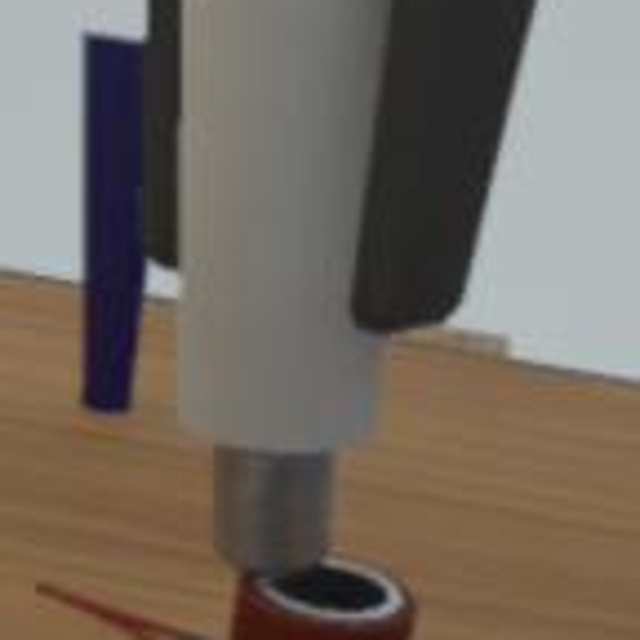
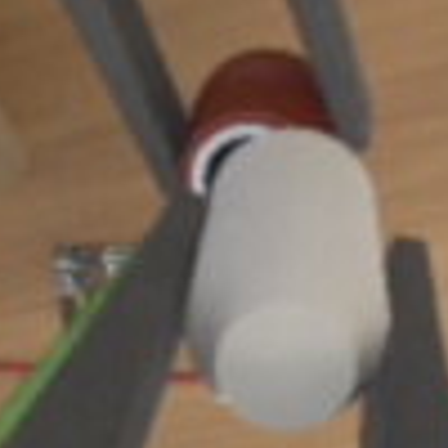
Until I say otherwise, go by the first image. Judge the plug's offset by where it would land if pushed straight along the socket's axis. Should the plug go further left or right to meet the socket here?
right

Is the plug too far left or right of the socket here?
left

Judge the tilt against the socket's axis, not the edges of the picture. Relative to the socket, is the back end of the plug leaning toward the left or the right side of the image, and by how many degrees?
Toward the left side, 5 degrees

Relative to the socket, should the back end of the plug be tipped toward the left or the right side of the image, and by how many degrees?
Toward the right side, 5 degrees

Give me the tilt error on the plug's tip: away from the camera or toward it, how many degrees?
Away from the camera, 2°

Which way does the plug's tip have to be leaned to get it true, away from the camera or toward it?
Toward
